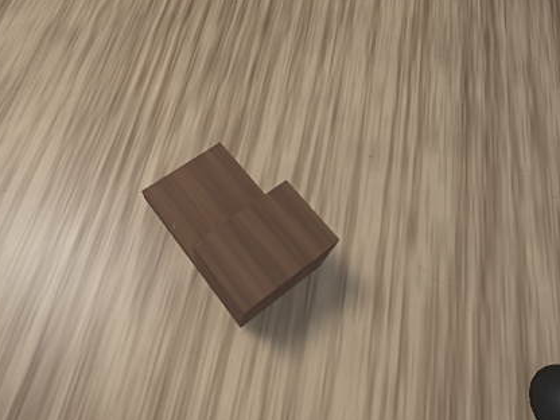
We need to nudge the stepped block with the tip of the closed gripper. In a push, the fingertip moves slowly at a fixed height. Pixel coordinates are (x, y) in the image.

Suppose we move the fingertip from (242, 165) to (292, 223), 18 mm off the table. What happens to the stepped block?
It slides, and turns clockwise by about 30° (seen from above).
